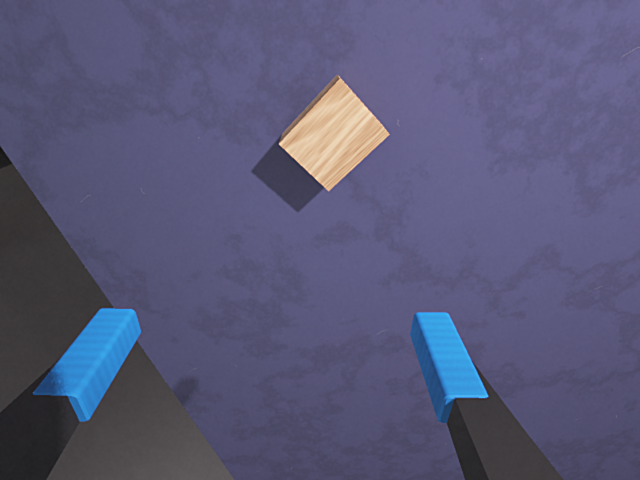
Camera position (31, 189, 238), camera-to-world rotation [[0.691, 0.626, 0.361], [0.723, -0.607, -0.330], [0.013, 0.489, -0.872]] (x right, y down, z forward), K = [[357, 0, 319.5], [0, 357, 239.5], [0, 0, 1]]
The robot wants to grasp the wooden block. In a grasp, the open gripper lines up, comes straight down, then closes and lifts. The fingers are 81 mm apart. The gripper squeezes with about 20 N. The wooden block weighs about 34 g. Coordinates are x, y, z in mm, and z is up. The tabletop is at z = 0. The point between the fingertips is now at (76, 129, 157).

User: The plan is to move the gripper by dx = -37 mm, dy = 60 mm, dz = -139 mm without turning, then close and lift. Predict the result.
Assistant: The fingers miss it, and close on air.
